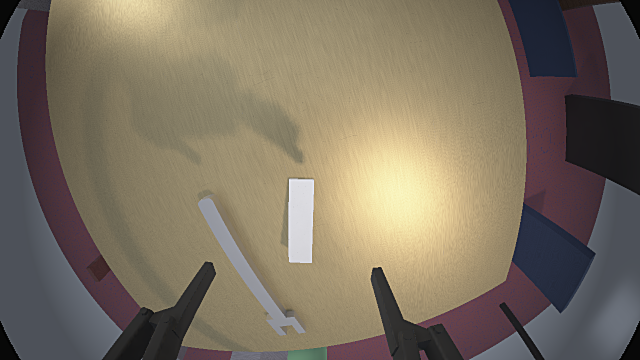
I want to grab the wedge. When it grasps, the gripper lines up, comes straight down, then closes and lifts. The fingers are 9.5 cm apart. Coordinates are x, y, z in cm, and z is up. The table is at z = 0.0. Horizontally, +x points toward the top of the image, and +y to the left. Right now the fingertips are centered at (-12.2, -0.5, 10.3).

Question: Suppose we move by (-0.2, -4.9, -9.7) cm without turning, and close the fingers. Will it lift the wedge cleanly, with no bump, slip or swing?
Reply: No.
